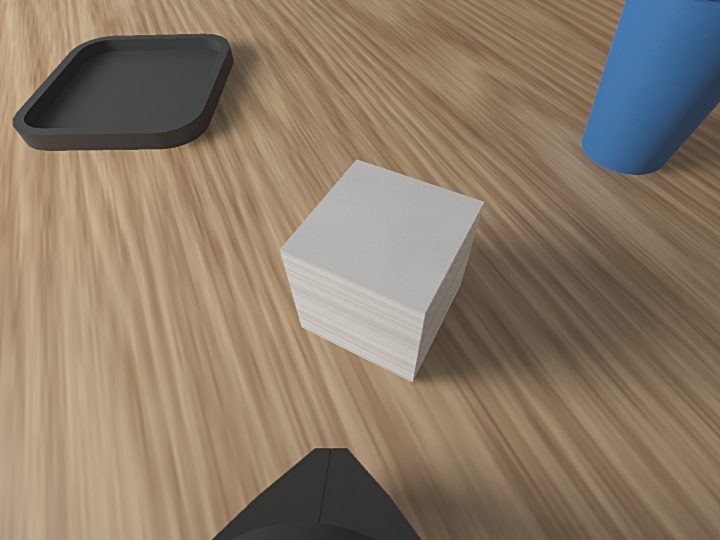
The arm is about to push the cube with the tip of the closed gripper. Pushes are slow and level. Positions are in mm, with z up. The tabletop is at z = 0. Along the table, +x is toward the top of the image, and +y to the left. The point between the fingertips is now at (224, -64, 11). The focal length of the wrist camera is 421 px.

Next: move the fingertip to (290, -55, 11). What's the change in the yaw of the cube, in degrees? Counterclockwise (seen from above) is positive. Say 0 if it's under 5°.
-22
